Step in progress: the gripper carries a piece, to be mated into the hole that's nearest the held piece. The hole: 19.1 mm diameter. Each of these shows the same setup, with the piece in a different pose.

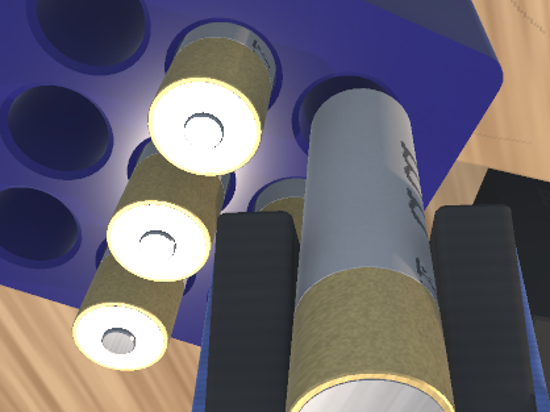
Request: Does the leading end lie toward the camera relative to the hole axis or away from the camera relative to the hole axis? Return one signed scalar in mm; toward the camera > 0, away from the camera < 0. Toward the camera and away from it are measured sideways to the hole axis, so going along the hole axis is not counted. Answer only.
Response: +2.2
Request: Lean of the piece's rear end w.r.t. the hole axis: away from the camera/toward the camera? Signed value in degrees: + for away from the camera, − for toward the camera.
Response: 0.0
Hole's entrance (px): (348, 123)
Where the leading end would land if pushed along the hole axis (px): (360, 113)
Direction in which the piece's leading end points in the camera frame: [-0.01, -0.51, 0.86]

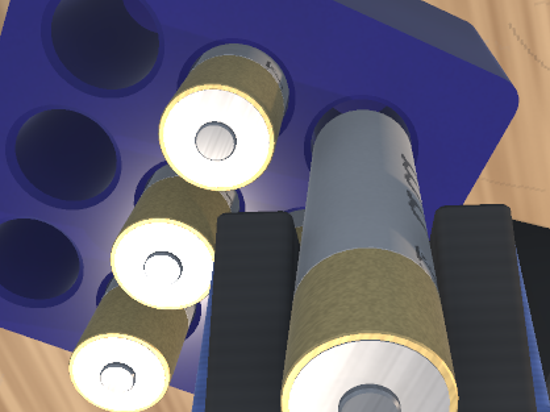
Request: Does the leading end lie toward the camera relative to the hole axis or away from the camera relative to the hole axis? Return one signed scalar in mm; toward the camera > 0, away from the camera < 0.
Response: +0.1
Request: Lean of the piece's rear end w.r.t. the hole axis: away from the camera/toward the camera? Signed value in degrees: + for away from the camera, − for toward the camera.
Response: 0.0
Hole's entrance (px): (361, 149)
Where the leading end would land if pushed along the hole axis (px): (362, 148)
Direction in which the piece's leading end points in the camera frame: [0.00, -0.39, 0.92]

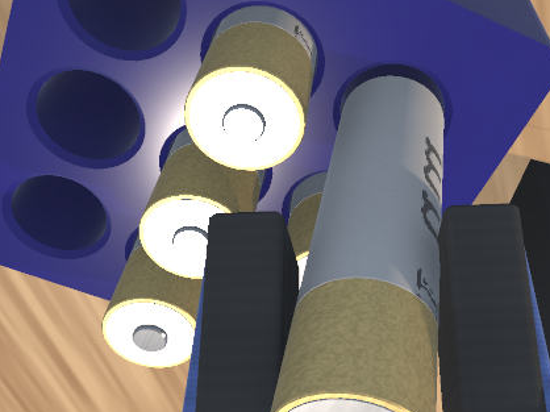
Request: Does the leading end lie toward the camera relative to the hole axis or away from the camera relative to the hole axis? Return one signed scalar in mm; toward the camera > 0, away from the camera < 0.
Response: 0.0
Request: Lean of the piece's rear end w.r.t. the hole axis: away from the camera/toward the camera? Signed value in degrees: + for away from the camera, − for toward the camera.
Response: +2.7
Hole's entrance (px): (392, 114)
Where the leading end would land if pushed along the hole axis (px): (392, 114)
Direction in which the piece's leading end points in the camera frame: [0.11, -0.58, 0.81]

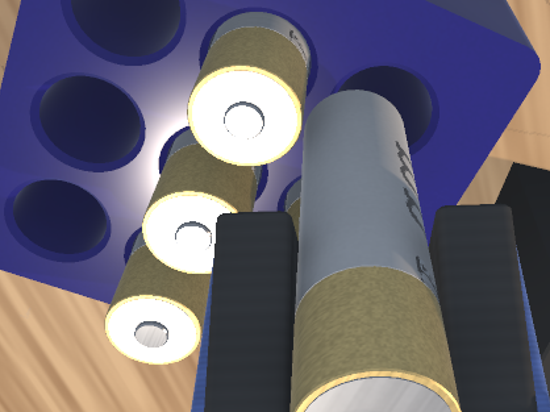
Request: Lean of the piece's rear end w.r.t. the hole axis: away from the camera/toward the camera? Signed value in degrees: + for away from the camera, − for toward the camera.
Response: -0.4
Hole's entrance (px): (382, 114)
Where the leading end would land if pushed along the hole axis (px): (353, 115)
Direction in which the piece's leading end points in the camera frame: [-0.04, -0.51, 0.86]

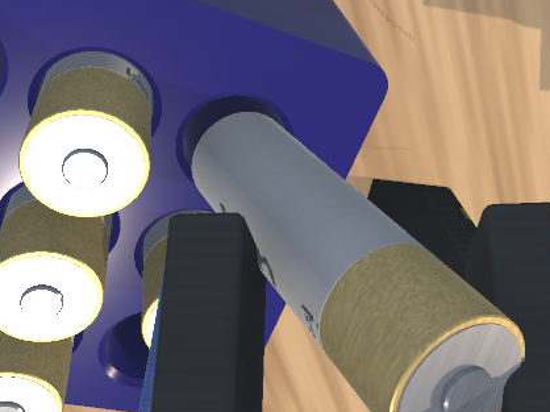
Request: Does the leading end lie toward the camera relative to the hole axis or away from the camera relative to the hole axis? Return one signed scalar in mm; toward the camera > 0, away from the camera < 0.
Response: 0.0
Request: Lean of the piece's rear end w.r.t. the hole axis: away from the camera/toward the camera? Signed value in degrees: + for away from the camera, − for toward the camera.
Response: -1.2
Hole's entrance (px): (236, 146)
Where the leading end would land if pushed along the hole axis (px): (238, 145)
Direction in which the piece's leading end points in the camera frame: [-0.49, -0.38, 0.78]

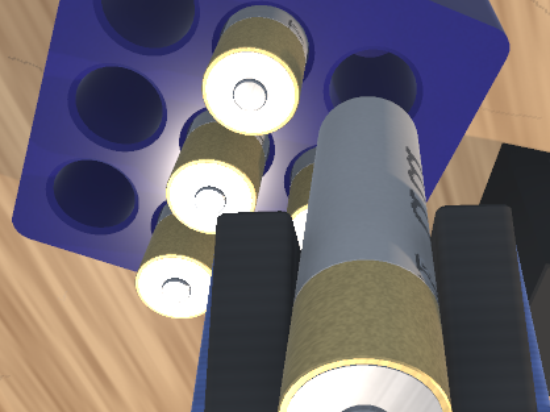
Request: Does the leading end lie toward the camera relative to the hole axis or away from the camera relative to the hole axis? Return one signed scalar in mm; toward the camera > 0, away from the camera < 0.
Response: +2.9
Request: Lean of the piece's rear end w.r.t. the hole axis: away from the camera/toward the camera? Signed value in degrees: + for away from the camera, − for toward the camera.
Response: -1.8
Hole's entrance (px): (373, 92)
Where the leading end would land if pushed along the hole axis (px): (366, 80)
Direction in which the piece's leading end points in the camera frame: [0.02, -0.47, 0.88]

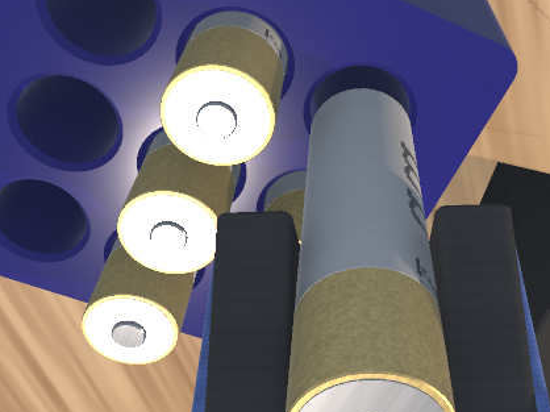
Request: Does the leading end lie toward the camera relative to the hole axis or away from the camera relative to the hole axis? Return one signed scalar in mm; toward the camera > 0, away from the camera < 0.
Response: 0.0
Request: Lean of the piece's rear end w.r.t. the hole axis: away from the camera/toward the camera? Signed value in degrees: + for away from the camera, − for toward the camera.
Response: 0.0
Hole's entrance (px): (360, 114)
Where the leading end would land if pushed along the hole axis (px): (360, 114)
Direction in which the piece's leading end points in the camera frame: [-0.01, -0.51, 0.86]

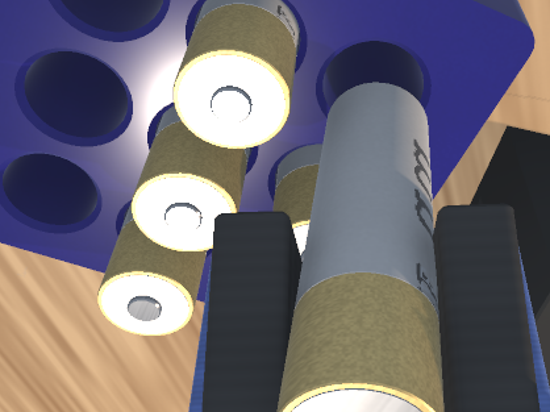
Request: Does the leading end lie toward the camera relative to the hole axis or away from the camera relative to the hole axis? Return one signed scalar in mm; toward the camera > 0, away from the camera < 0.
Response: -2.8
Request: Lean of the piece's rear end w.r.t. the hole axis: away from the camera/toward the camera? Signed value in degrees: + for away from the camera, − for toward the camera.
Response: -3.1
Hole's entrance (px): (373, 89)
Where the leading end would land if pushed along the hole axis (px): (375, 102)
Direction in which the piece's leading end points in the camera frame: [0.05, -0.55, 0.84]
